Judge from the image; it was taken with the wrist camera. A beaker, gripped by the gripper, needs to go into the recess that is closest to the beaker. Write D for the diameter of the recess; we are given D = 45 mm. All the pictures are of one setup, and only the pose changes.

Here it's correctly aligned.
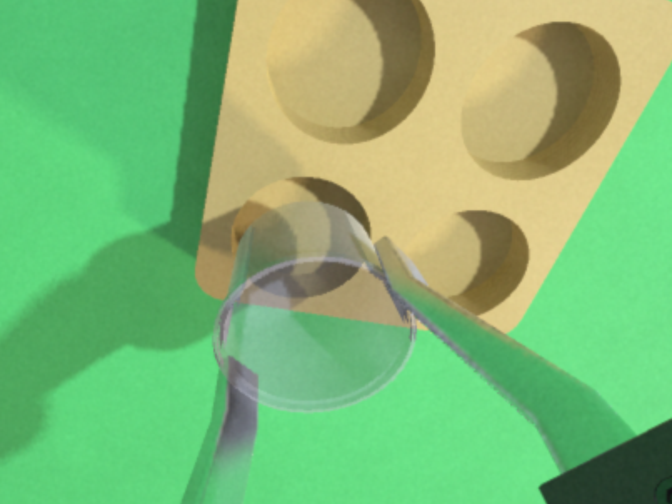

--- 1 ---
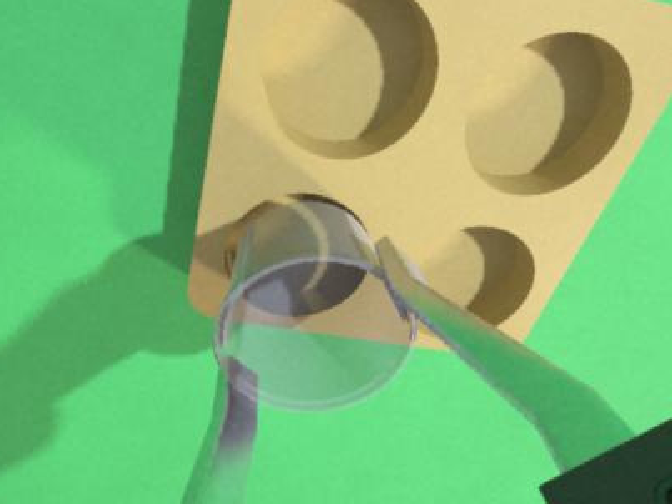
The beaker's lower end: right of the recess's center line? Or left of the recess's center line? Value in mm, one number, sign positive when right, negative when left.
1.6

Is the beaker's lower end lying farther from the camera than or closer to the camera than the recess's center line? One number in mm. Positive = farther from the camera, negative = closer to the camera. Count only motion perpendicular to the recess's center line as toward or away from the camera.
-0.7

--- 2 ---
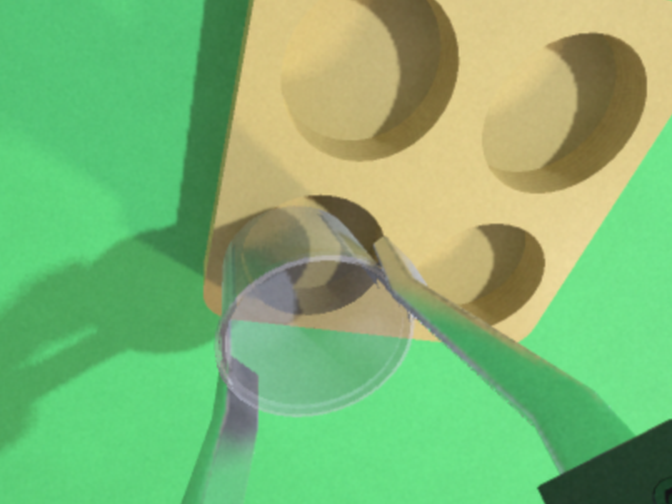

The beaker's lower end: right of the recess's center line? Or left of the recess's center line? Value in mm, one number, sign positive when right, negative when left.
-7.4

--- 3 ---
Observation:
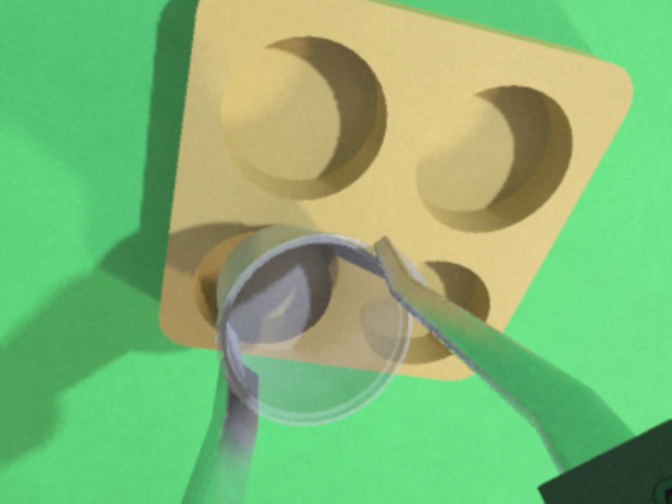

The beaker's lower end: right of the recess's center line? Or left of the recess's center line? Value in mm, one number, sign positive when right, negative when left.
6.5

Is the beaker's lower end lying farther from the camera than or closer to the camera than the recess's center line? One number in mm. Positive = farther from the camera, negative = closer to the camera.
-5.5
